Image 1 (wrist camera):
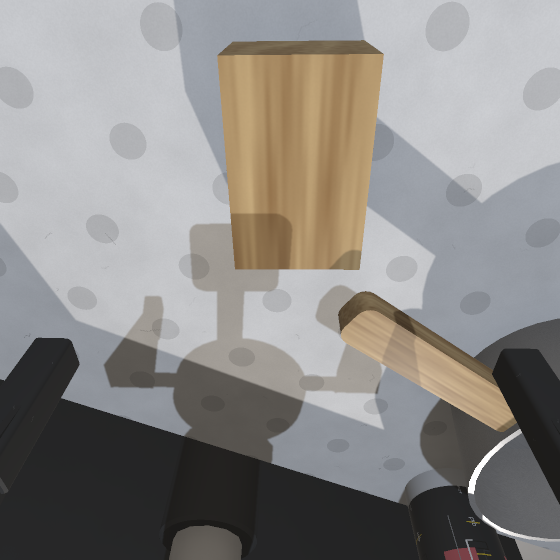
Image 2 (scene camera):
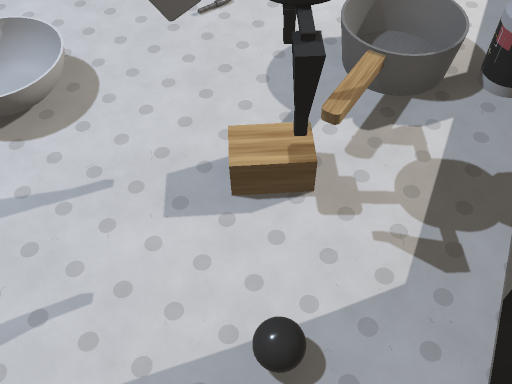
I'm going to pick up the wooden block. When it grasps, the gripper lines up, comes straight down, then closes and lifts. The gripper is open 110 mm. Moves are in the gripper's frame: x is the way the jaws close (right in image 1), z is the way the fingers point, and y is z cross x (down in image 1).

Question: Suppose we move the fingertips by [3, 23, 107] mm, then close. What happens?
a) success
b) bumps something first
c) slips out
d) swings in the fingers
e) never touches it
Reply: a

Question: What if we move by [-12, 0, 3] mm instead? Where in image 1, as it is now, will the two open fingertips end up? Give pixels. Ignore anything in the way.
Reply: [38, 342] and [446, 351]
